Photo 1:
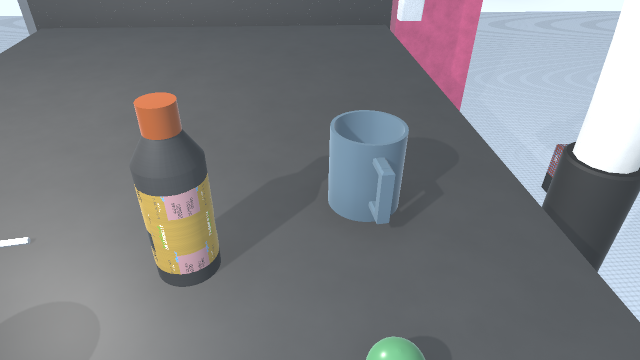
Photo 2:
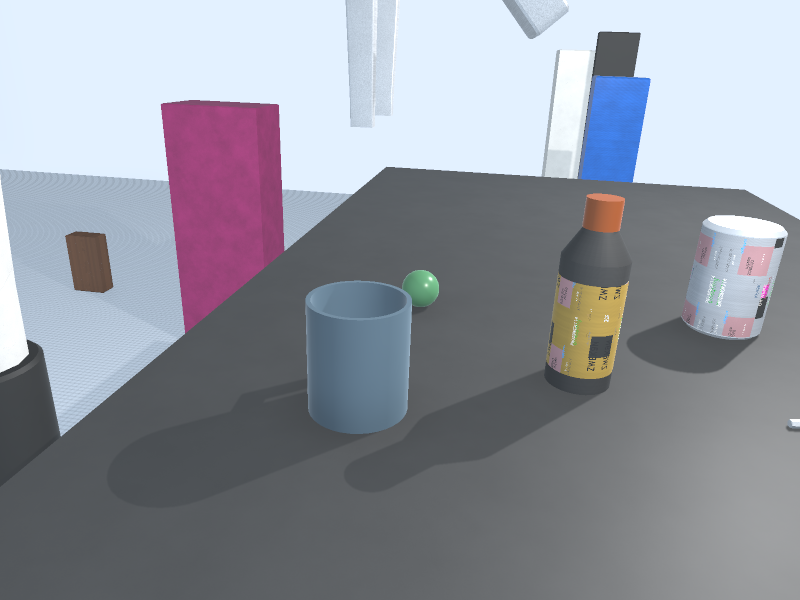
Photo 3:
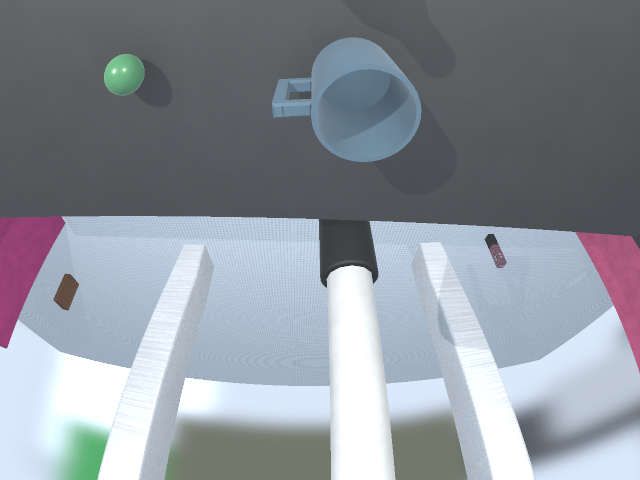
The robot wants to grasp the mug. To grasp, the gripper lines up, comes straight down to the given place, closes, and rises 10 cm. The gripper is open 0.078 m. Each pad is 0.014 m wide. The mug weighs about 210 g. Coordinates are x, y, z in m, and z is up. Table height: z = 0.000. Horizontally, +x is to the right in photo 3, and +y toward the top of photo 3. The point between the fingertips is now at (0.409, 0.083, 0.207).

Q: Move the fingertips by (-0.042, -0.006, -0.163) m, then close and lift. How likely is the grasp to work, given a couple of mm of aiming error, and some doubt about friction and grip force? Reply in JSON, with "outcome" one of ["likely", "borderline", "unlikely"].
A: {"outcome": "unlikely"}

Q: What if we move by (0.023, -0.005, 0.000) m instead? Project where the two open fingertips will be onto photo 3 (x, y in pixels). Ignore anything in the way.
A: (269, 264) and (462, 261)

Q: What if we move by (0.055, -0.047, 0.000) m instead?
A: (346, 313) and (485, 304)
